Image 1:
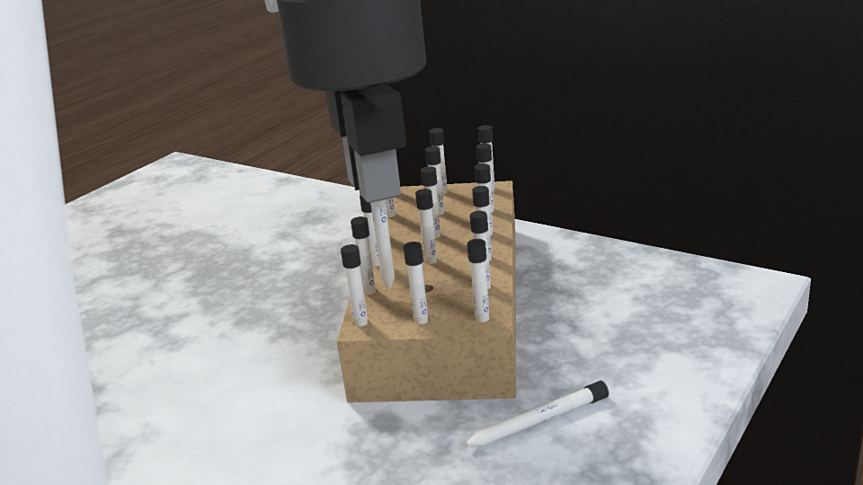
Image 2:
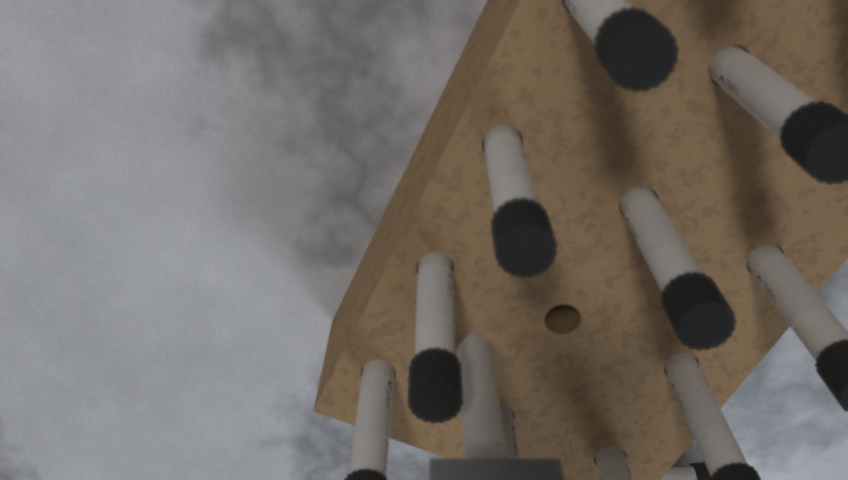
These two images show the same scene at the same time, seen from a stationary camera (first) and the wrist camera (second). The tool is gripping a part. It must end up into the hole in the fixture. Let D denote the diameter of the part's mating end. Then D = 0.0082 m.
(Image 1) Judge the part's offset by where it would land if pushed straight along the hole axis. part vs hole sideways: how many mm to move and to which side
22.1 mm, right
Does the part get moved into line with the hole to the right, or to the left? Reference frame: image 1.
right
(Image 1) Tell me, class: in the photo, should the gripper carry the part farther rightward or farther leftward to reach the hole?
It should carry it farther rightward.
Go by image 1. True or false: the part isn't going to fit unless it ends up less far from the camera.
False
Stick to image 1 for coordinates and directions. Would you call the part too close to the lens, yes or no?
Yes
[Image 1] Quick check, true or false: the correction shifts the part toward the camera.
False
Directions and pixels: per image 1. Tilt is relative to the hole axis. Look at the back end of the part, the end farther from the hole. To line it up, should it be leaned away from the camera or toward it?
Toward it
